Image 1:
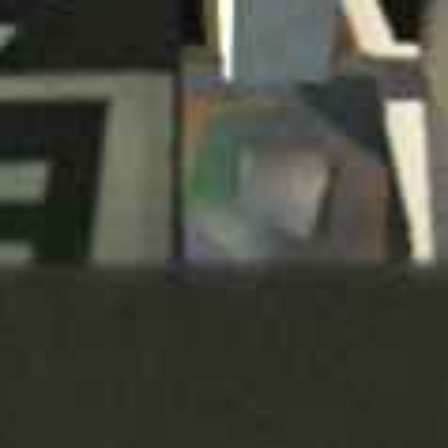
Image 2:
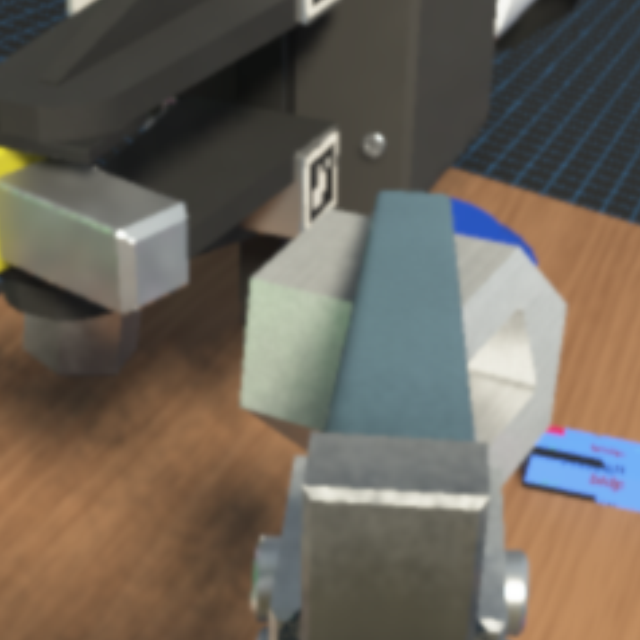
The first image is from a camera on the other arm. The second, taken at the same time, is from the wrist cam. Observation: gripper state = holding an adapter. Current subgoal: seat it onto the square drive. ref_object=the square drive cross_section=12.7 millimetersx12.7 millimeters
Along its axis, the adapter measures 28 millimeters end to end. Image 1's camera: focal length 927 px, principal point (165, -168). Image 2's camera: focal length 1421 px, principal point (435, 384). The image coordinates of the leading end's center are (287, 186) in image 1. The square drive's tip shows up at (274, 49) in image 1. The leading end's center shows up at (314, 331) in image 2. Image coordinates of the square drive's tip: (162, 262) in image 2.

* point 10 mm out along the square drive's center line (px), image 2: (217, 286)
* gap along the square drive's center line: 24.1 mm
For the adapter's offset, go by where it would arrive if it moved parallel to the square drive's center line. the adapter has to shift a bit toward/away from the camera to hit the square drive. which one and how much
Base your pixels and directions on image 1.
away, 2.3 mm
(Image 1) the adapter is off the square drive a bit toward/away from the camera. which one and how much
toward, 2.3 mm
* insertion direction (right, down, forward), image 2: [-0.82, -0.35, 0.46]
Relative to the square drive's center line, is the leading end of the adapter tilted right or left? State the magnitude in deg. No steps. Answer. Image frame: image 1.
right, 8°
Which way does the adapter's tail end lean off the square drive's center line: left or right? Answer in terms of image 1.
left
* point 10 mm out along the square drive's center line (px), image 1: (271, 102)
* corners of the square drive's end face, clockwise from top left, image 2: (131, 240), (188, 214), (190, 283), (135, 311)
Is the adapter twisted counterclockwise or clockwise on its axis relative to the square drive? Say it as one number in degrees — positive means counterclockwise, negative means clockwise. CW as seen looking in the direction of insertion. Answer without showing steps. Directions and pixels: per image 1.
13
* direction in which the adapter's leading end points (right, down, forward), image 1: [0.12, -0.82, -0.56]
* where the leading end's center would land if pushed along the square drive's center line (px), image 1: (298, 67)
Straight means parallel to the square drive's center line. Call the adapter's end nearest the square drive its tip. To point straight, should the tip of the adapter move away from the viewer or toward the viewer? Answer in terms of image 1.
toward
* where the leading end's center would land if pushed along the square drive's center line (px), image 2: (177, 273)
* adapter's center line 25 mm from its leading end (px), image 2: (478, 373)
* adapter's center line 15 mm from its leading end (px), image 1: (267, 249)
